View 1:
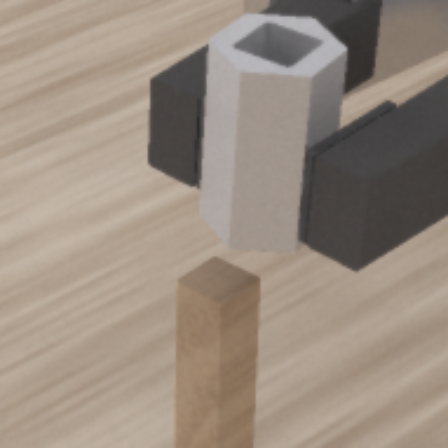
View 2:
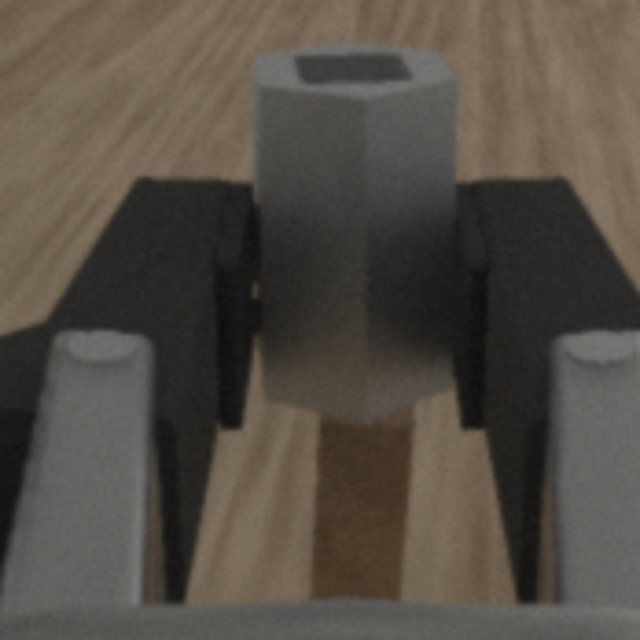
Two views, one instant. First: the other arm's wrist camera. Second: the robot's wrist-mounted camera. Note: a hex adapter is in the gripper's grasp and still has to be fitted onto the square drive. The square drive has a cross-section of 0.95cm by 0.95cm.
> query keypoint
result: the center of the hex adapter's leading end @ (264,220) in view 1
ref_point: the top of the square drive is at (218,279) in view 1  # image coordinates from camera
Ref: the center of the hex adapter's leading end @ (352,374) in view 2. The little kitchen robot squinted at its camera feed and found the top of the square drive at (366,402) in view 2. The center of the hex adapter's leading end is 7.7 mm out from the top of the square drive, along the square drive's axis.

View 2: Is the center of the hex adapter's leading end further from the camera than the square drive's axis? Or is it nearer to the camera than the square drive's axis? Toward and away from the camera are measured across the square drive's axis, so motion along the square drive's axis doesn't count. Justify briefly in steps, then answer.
View 2: lower end at (352,374), square drive at (366,402)
View 1: lower end at (264,220), square drive at (218,279)
Let g be the gap along the axis, d the offset away from view 2's camera, and s the offset to the right in view 2
s ≈ -1.6 mm
In view 2 it looks 2.7 mm out along the axis: 0.87 g + 0.49 d = 2.7
In view 1 it looks 9.3 mm out along the axis: 0.83 g - 0.42 d + 0.37 s = 9.3
Solving: g = 7.7 mm, d = -8.2 mm
Answer: Nearer

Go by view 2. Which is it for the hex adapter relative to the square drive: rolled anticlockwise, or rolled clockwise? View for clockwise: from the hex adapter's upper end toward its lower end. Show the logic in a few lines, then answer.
Across its lower end, its midline runs from (261,377) to (442,368)
Matched to the square drive, that would run from (261,373) to (443,373)
So it's rolled about 7° anticlockwise
Answer: Anticlockwise

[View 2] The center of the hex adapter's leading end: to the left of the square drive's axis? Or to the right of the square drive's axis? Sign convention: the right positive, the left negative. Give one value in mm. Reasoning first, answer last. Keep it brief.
Lower end at (352,374), square drive at (366,402)
Gap along the axis ≈ 7.7 mm
Pushed straight on, it lands at (348,441)
Its miss has a component of 15.9 px to the left
Scale that way ≈ 10.17 px/mm
Offset = 15.9 / 10.17 = 1.6 mm
Answer: -1.6

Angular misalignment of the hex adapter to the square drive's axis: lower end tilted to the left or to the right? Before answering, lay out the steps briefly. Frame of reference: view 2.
Lower end at (352,374)
30 mm back along its center line: (352,75)
If it were straight, that would be at (368,76)
The difference has a component of 16.8 px to the left
At about 11.29 px/mm, that's 16.8 / 11.29 = 1.5 mm
Its upper end leans asin(1.5 / 30) = 3° that way, so its lower end points to the right
Answer: Right
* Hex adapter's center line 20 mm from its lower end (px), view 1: (273,108)
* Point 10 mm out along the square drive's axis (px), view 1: (220,224)
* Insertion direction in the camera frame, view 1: [-0.01, 0.84, 0.54]
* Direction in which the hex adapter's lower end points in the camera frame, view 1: [-0.04, 0.82, 0.57]
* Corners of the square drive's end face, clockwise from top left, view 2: (320,378), (411,382), (415,426), (318,422)
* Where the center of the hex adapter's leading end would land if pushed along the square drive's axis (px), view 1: (262,262)
